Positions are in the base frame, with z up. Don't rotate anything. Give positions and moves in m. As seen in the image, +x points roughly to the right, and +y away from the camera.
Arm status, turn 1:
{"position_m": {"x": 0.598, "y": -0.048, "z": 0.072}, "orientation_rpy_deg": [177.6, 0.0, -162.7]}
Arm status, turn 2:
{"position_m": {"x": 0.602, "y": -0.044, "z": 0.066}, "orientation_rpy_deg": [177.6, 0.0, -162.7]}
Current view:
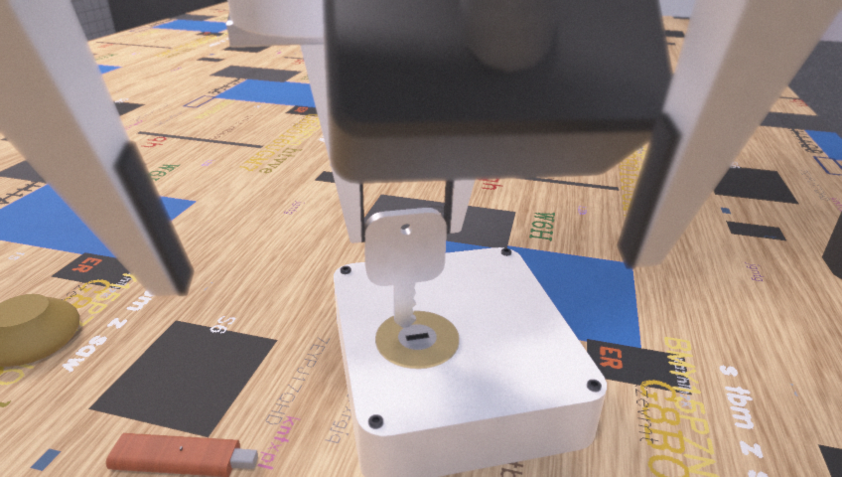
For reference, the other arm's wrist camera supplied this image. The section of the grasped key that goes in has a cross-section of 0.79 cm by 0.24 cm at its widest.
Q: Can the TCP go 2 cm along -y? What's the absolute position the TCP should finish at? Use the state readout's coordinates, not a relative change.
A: {"x": 0.602, "y": -0.064, "z": 0.066}

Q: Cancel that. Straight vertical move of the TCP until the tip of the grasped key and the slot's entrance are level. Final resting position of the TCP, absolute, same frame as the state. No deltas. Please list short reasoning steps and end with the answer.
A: Now at {"x": 0.602, "y": -0.044, "z": 0.066}
Move by {"x": 0.000, "y": 0.000, "z": -0.003}
x: 0.602 + 0.000 = 0.602
y: -0.044 + 0.000 = -0.044
z: 0.066 - 0.003 = 0.063
So: {"x": 0.602, "y": -0.044, "z": 0.063}

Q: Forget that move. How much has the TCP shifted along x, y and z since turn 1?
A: {"x": 0.004, "y": 0.004, "z": -0.006}
